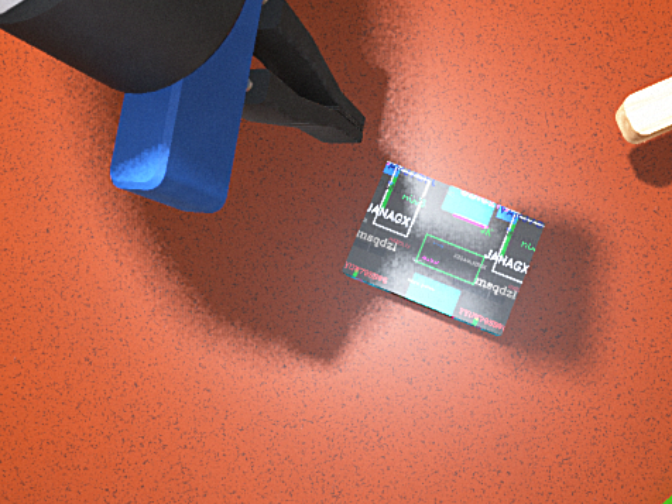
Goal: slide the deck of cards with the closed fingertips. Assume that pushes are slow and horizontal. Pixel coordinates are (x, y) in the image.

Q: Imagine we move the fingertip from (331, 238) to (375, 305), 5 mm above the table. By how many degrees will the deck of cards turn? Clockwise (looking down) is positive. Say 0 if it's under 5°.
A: -32
